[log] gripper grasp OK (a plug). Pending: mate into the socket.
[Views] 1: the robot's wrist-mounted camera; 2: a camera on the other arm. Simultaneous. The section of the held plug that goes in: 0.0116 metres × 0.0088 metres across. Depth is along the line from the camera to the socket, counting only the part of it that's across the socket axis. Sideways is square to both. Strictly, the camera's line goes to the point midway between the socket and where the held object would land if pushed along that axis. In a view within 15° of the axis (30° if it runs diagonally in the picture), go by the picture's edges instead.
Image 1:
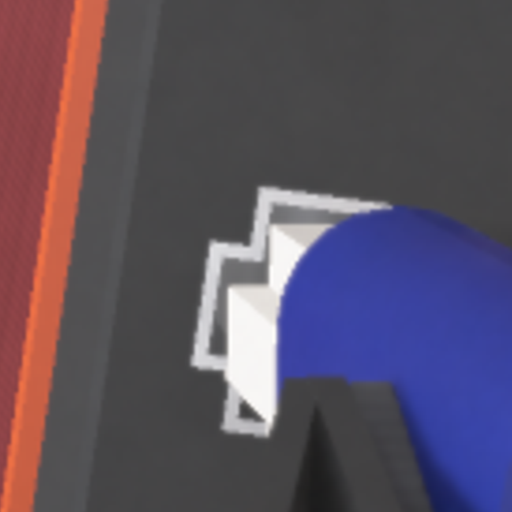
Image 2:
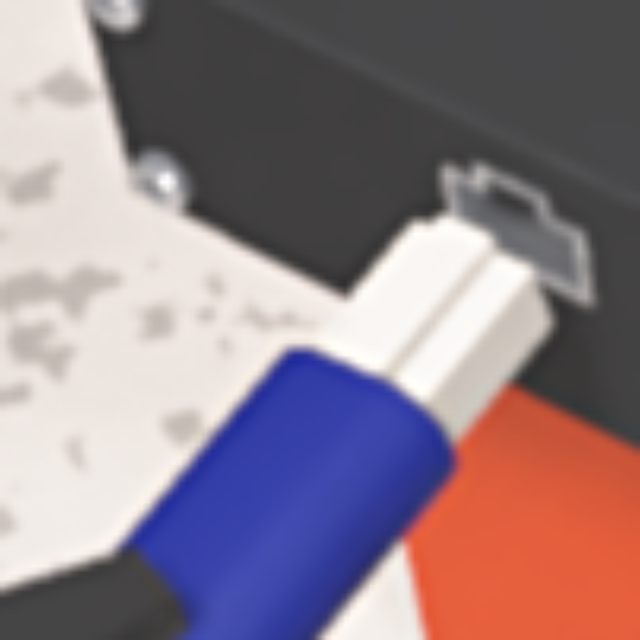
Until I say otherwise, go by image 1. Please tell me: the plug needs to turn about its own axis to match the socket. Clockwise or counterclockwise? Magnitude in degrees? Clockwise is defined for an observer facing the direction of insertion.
Clockwise, 8°

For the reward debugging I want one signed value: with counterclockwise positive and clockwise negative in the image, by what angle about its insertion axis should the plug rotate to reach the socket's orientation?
-8°

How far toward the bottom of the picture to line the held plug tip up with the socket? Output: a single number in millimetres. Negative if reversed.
0

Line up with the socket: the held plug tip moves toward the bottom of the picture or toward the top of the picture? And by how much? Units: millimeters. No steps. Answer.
0 mm

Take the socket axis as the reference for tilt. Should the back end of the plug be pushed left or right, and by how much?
Left, 3°

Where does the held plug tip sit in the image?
(329, 331)

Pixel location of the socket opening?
(318, 319)

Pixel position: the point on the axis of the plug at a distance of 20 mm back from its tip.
(415, 401)

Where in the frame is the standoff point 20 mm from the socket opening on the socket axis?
(380, 382)

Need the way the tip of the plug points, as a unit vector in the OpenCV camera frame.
[-0.05, -0.14, 0.99]

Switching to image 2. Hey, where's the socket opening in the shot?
(517, 235)

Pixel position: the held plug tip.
(485, 271)

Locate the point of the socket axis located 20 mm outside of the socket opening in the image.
(366, 407)

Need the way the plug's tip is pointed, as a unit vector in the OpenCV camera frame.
[0.55, -0.72, 0.43]

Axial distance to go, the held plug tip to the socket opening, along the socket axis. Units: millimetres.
4 mm

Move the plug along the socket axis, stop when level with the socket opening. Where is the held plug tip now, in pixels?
(517, 234)

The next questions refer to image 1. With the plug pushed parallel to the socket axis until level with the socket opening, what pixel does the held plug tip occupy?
(316, 319)

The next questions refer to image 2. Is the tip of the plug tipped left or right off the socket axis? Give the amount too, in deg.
Left, 1°
